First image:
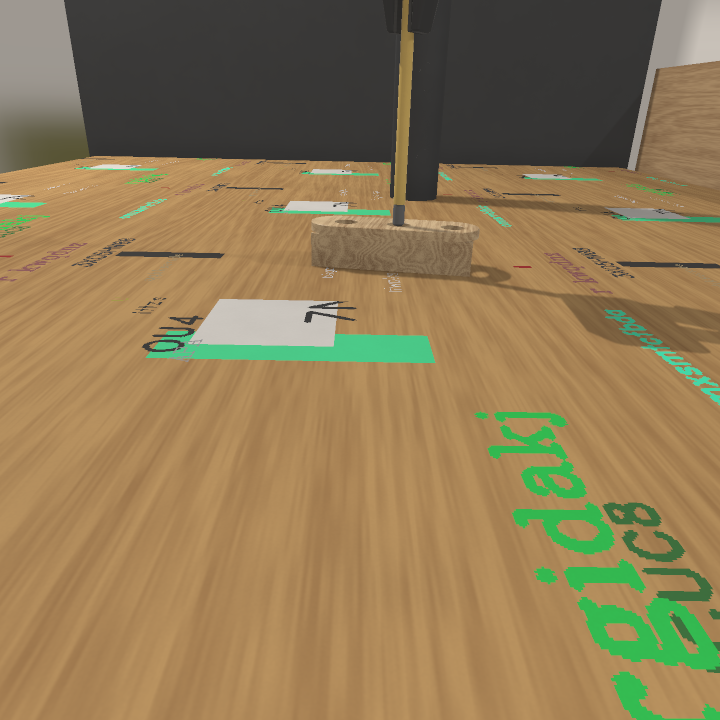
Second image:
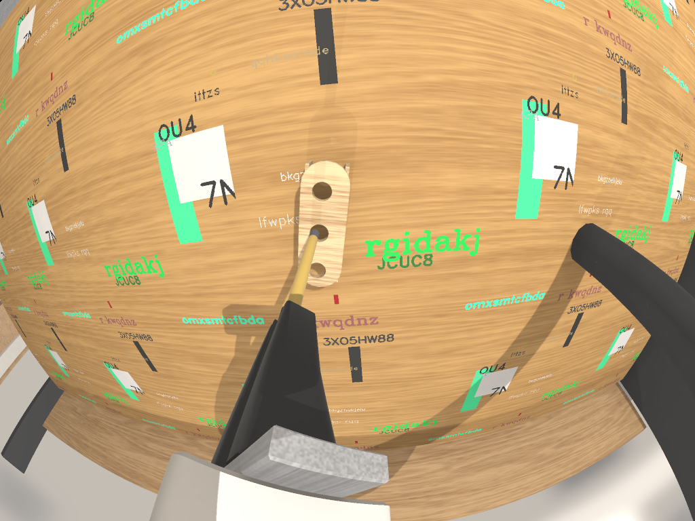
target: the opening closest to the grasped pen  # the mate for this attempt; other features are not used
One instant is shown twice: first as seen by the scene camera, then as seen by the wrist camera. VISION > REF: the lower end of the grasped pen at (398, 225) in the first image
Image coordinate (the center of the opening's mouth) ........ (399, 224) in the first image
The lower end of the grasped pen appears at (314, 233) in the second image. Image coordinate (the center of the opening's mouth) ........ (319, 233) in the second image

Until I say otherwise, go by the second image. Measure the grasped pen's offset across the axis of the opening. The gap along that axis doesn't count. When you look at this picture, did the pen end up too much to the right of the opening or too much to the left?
left
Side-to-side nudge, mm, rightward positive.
3 mm
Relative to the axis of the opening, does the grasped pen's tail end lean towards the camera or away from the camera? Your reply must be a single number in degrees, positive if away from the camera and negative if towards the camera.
0
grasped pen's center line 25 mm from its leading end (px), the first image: (400, 183)
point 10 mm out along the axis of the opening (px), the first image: (399, 208)
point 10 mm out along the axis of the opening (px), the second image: (317, 238)
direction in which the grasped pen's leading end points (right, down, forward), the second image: [0.00, -0.47, 0.88]
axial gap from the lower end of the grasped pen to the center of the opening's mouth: 0 mm
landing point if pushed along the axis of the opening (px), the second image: (314, 233)
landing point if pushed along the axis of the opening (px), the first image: (398, 225)
